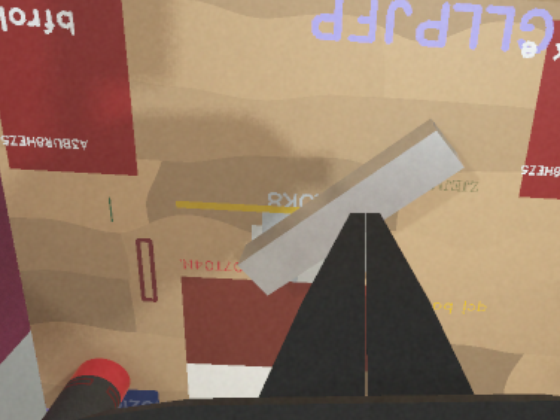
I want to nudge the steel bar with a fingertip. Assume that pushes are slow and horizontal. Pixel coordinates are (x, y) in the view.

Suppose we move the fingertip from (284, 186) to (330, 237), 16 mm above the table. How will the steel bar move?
It slides, and turns counterclockwise by about 20° (seen from above).
